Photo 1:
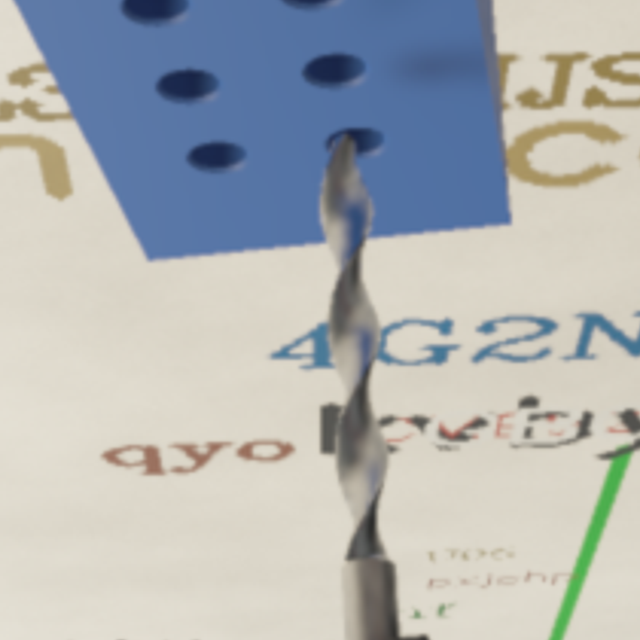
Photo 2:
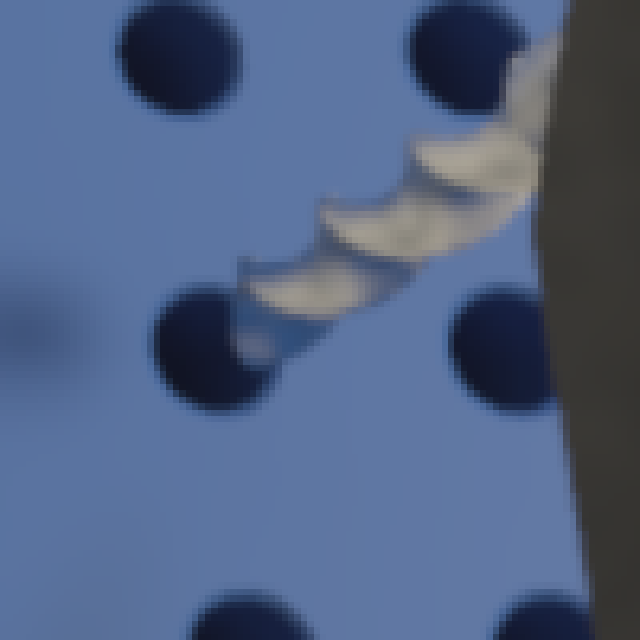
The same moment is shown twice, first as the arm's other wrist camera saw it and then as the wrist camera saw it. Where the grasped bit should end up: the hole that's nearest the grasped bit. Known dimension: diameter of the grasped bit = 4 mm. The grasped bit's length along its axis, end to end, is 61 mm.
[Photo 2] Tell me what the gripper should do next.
It's lined up and straight, so slide it straight in.
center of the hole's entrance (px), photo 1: x=336, y=71
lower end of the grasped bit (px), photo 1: x=343, y=147
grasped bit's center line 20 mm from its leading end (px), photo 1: x=357, y=388
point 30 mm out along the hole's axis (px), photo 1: x=358, y=431
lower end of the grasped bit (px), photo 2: x=256, y=315
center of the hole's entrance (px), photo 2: x=213, y=350
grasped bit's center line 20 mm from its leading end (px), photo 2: x=426, y=200
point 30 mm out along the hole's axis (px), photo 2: x=464, y=181
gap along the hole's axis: 7 mm
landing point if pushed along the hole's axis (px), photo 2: x=209, y=347
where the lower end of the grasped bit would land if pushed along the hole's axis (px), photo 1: x=338, y=72
